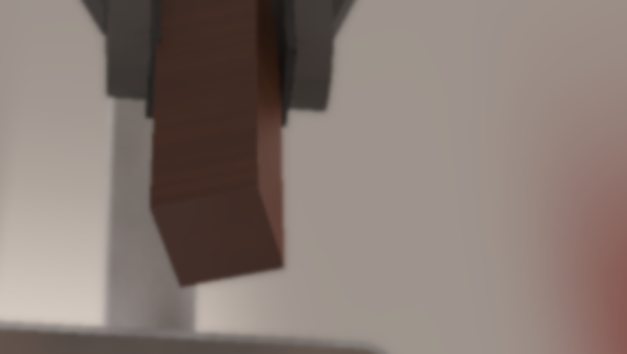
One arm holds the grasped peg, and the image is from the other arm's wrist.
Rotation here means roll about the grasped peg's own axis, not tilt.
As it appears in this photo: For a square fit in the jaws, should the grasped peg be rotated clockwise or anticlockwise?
Clockwise
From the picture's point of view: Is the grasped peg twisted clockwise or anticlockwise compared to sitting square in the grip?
Anticlockwise
